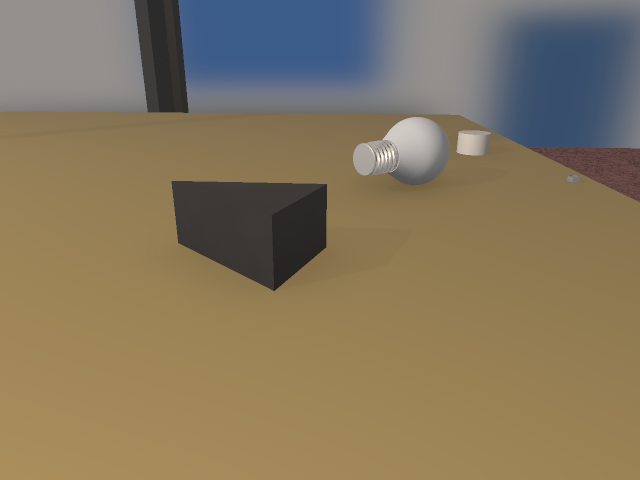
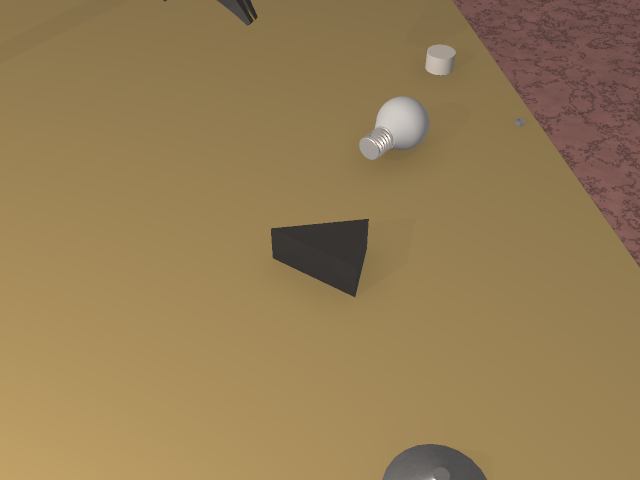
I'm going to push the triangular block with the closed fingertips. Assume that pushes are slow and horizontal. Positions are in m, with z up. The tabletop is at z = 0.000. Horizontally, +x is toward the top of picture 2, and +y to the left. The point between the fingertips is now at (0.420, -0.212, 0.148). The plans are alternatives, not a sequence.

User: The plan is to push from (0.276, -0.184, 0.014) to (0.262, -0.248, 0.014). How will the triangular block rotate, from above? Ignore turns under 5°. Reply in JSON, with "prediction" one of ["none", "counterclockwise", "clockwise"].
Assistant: {"prediction": "none"}

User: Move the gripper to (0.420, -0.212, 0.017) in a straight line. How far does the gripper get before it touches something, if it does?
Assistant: All the way

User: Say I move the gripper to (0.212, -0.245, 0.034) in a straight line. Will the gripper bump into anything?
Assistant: No
